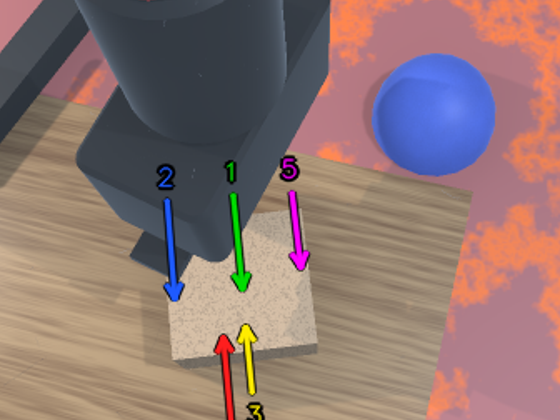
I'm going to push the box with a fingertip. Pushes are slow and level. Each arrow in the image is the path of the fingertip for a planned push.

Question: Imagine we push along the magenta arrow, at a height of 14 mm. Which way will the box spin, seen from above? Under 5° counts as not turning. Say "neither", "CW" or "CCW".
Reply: CW
